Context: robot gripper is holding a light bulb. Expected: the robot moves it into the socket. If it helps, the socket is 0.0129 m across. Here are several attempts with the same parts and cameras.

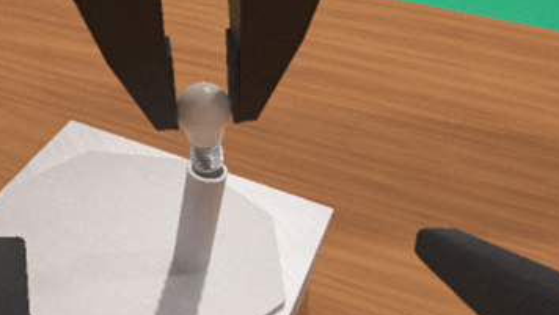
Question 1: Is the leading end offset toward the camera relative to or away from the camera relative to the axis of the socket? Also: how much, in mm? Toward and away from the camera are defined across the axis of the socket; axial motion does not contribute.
toward, 6.5 mm
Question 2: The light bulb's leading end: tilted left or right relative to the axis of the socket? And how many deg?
right, 10.4 degrees
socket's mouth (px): [207, 169]
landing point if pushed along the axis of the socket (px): [203, 179]
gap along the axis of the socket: 7.8 mm

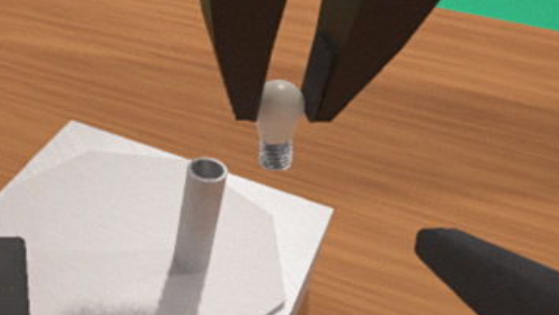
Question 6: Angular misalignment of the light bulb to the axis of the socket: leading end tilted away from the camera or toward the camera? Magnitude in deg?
toward, 7.0 degrees
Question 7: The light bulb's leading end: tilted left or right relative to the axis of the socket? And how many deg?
right, 9.4 degrees
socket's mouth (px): [207, 169]
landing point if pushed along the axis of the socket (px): [273, 171]
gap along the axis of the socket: 3.5 mm

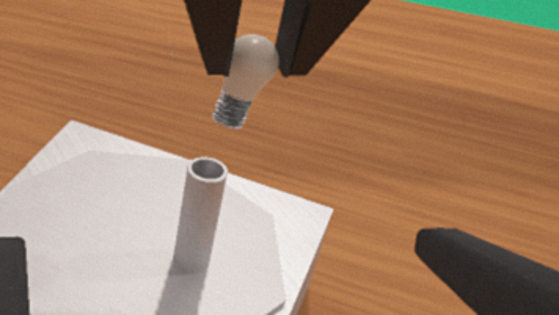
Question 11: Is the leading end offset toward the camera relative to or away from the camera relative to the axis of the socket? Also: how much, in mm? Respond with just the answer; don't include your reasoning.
away, 2.4 mm
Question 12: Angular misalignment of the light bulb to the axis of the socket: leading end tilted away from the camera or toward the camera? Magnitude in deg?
toward, 13.5 degrees
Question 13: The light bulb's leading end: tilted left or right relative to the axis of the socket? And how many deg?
left, 10.0 degrees
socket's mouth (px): [207, 169]
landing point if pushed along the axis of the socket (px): [218, 167]
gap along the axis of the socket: 21.5 mm
